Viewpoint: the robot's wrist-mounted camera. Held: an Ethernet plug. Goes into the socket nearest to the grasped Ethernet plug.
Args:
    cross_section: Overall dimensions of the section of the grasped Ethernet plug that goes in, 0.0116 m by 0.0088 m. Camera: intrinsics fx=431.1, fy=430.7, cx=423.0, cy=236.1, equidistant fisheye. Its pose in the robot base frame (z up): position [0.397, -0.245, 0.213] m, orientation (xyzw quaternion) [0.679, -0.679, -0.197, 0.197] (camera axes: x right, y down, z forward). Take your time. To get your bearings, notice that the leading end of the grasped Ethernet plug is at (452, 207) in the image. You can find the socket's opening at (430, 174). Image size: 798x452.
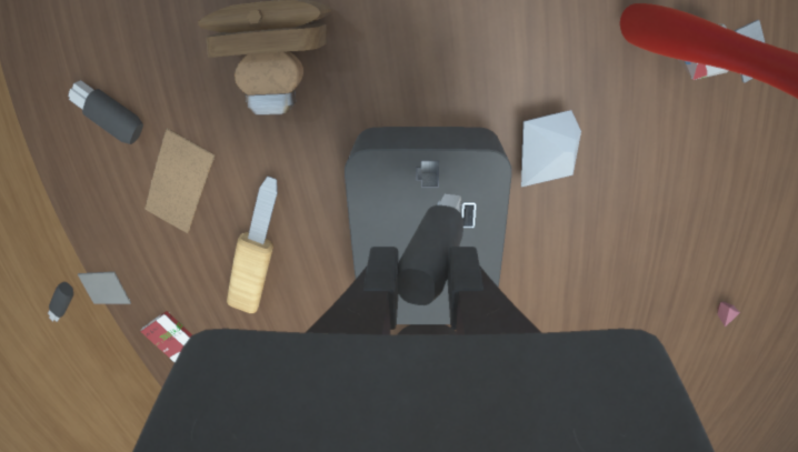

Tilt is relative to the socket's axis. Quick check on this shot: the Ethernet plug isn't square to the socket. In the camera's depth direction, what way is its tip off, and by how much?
Away from the camera, 3°

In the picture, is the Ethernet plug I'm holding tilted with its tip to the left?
No

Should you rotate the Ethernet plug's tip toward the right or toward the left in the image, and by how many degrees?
Toward the left, 15°

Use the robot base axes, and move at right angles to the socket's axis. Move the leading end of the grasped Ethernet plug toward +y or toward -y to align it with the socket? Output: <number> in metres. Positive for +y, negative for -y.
0.0088

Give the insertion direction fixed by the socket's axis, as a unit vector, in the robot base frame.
[0.00, 0.00, -1.00]

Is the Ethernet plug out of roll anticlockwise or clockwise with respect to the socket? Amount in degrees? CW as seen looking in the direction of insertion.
0°

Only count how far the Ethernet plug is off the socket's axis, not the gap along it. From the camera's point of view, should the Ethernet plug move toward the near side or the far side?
Toward the near side.
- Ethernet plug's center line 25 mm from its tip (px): (438, 238)
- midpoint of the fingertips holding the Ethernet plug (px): (423, 266)
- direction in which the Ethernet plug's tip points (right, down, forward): [0.26, -0.50, 0.83]
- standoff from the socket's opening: 0.0258 m
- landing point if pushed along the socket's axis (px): (449, 180)
